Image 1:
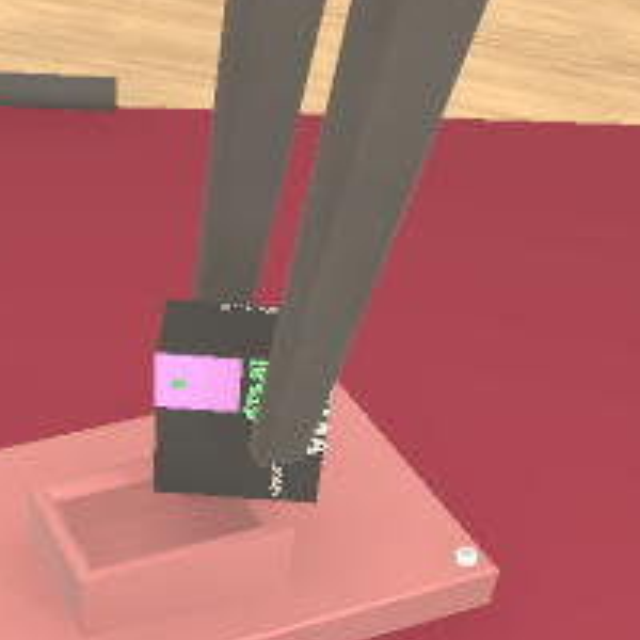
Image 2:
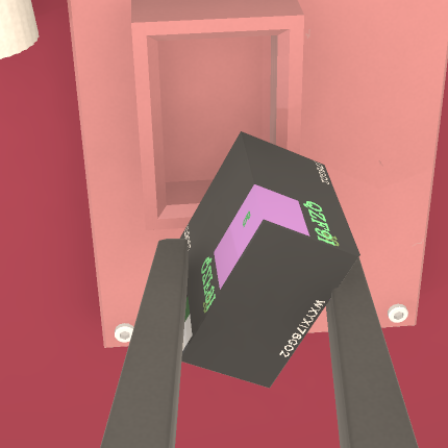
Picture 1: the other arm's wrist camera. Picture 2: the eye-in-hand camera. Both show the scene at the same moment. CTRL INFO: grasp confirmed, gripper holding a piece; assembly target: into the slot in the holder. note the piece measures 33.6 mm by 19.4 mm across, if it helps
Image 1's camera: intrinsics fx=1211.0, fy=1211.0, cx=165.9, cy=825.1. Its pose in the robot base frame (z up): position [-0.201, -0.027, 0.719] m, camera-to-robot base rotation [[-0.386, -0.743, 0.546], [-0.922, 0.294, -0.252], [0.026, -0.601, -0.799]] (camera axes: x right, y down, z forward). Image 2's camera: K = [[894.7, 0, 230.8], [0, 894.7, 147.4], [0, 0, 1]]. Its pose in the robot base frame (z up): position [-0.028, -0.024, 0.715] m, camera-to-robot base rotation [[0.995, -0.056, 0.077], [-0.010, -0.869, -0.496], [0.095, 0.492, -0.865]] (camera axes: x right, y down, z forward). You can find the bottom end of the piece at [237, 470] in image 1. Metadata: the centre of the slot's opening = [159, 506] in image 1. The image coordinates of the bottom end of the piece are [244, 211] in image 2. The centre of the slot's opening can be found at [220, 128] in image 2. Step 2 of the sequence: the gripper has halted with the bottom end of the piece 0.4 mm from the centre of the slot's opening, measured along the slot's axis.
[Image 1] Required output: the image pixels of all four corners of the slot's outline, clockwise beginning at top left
[55, 493], [218, 454], [264, 519], [94, 562]
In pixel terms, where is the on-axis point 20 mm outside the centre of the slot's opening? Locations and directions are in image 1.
[161, 421]
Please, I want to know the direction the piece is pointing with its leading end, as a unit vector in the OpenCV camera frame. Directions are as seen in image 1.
[-0.02, 0.61, 0.79]
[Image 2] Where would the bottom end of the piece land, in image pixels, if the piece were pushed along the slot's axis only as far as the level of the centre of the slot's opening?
[244, 210]
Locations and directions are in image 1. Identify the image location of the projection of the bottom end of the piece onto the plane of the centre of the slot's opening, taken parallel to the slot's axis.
[237, 471]
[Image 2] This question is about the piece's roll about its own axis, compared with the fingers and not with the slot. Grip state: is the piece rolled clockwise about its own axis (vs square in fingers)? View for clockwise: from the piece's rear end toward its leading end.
yes
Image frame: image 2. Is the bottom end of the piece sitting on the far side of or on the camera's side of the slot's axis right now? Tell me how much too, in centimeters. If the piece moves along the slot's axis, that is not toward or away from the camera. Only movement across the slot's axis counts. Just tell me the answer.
2.02 cm to the far side
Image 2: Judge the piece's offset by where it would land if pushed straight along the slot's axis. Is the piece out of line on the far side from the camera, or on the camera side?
On the far side from the camera, 20.2 mm.
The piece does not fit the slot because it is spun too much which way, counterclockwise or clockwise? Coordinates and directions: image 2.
clockwise
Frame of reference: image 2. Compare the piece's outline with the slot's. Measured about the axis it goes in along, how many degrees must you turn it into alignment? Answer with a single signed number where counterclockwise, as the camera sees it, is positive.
+28 degrees
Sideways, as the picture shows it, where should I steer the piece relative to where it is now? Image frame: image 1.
Further left
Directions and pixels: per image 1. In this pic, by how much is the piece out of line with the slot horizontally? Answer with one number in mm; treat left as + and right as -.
-15.7 mm
